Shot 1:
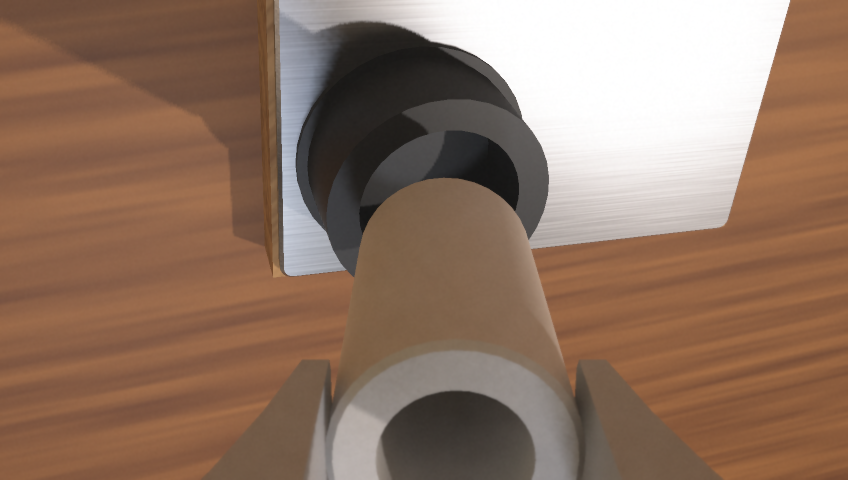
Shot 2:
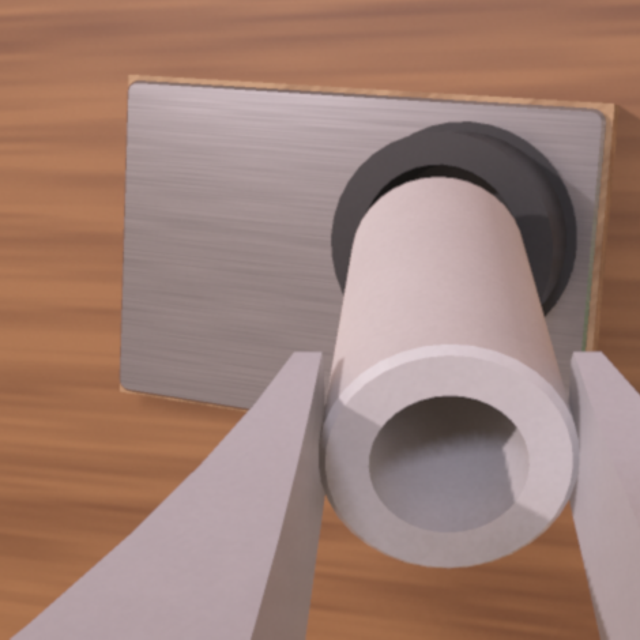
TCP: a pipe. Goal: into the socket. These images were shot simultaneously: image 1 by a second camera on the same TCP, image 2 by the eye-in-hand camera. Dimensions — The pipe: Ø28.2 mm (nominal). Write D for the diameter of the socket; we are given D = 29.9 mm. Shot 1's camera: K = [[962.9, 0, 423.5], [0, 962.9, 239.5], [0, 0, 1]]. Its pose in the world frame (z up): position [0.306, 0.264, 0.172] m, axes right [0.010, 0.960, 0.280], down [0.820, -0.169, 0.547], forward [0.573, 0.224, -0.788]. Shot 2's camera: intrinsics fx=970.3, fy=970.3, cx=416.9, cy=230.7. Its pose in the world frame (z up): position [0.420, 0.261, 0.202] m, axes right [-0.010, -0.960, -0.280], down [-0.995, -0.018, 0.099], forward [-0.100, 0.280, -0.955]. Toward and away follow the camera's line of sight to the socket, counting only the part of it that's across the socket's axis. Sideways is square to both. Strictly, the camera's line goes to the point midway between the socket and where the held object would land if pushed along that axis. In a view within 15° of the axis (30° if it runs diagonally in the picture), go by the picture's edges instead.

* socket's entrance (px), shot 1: (440, 205)
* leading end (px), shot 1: (444, 259)
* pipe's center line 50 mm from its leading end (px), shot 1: (453, 418)
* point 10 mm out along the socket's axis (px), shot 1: (457, 235)
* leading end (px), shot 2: (438, 259)
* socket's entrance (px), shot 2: (438, 246)
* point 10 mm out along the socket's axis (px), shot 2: (423, 253)
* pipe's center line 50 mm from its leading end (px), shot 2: (446, 422)
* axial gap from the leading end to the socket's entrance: 16.3 mm
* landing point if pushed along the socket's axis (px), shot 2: (461, 248)
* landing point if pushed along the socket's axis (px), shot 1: (417, 208)
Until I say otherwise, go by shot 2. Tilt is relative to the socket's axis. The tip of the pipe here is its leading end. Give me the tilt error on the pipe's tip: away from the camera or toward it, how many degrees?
Away from the camera, 8°
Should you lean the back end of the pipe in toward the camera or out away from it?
away
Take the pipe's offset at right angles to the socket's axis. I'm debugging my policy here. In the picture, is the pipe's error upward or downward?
Downward
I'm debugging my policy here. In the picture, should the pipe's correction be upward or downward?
Upward
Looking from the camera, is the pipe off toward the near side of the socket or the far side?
Near side
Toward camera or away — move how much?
3.9 mm away from the camera.
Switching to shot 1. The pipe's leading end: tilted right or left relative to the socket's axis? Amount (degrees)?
right, 8 degrees
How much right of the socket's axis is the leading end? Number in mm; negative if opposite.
-3.9
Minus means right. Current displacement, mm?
3.9 mm
